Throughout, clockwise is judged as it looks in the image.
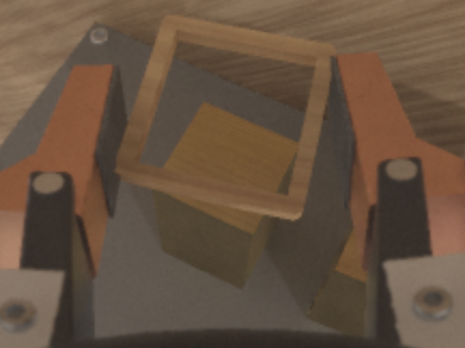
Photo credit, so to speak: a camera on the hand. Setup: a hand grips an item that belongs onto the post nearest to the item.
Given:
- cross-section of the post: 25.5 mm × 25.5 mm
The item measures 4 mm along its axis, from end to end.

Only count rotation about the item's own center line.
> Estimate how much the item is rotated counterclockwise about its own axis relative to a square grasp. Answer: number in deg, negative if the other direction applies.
-15.4
